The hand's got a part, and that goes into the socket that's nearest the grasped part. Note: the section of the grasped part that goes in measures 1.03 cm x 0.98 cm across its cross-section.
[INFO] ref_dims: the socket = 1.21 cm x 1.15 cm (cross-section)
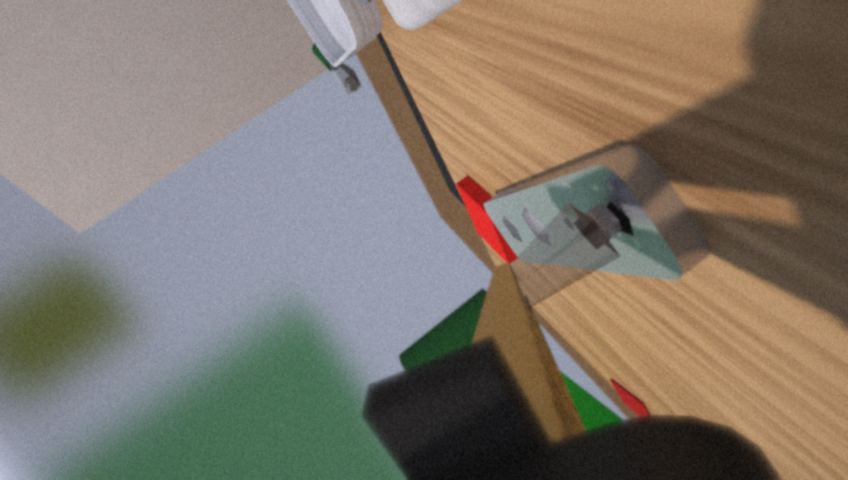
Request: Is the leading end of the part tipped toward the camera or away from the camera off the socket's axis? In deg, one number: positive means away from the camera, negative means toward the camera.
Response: -12.2

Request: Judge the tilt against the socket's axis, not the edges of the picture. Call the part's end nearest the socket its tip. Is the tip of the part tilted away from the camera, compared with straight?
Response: No

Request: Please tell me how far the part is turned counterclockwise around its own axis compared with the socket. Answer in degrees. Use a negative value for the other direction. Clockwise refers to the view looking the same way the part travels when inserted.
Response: -15.9
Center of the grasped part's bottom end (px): [610, 215]
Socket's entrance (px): [618, 219]
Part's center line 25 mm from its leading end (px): [541, 270]
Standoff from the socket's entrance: 1.6 mm
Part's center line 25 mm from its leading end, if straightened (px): [540, 266]
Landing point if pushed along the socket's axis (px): [614, 212]
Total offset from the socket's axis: 2.6 mm
